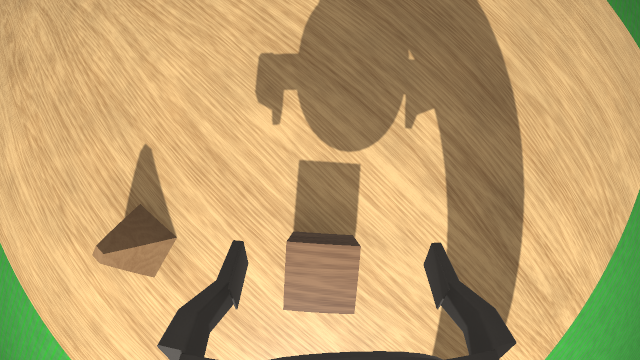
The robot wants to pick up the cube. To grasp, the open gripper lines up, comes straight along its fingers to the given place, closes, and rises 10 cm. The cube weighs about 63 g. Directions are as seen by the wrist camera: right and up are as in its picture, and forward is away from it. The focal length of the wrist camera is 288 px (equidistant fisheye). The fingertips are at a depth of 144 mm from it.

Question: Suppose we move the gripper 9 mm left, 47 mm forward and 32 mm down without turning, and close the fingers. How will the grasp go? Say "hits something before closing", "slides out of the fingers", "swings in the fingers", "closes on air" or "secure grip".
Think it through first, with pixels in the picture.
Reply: Open fingertips: (253, 279) and (389, 281)
Their height above the table: 32 mm
Way in: clear.
The fingers overlap it by 22 mm from their tips.
Width at the pads: 47 mm
Once gripped, the pads press on it head-on.
Weight: about 63 g
Center of mass: (321, 270)
The pads can hold that.
Answer: secure grip

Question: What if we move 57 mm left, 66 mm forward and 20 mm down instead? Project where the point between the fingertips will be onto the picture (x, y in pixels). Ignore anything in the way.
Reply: (257, 256)

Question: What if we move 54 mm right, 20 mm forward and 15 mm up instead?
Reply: (425, 219)
